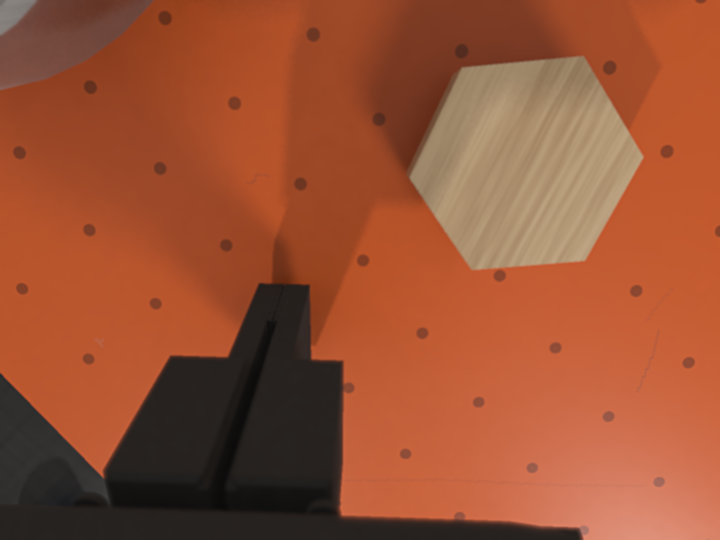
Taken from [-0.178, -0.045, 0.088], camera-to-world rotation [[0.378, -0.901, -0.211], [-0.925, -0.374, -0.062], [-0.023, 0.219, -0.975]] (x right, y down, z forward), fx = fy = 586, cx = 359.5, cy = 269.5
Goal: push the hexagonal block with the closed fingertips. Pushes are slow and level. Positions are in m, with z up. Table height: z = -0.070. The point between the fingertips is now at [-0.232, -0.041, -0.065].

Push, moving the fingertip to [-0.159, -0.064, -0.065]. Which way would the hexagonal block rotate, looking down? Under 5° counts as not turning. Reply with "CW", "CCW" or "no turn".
CW
